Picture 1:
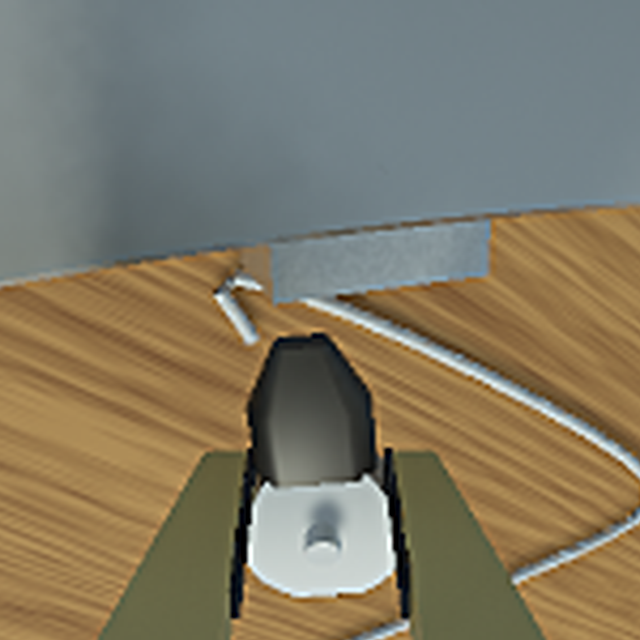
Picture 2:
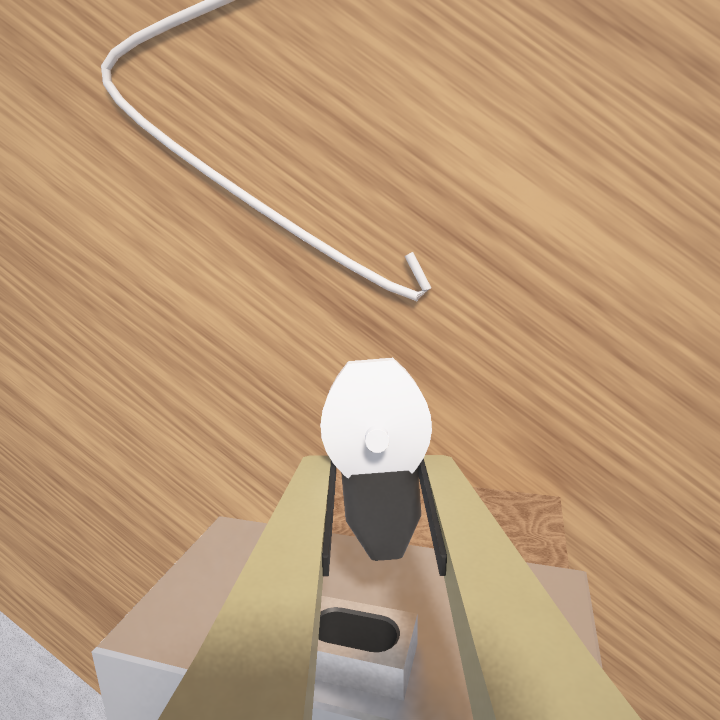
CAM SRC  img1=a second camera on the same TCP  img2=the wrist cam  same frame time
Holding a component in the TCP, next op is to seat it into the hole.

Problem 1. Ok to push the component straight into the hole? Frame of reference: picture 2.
Not yet. Tilt the component's back end 3° right and 10° to the near side, pivoting on its leading end. Twist it 16° clockwise, as seen from its back end. Move the component 7.4 mm left and 7.9 mm to the near side. Then slide it straight in.
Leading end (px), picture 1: (301, 341)
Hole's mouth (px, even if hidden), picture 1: (361, 268)
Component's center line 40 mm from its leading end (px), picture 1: (328, 566)
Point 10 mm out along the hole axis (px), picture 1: (363, 349)
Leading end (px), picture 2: (386, 556)
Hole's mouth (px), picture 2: (355, 628)
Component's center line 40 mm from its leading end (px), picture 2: (372, 378)
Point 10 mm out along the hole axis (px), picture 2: (353, 589)
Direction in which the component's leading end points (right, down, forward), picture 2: [0.08, 0.99, 0.13]
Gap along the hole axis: 11.9 mm
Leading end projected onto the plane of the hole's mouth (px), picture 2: (387, 600)
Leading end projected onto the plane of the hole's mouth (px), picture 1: (296, 250)
